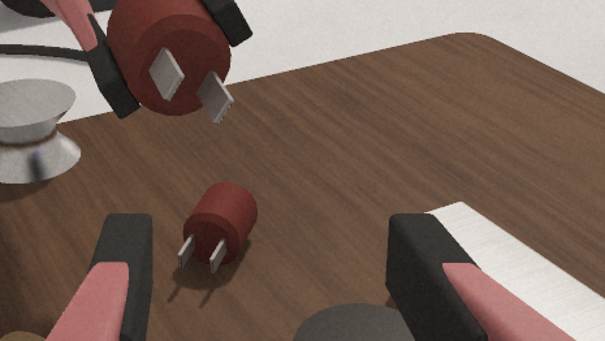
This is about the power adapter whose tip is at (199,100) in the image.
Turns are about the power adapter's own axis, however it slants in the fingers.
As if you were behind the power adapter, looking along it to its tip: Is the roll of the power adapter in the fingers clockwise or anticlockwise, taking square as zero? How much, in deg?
29 degrees clockwise
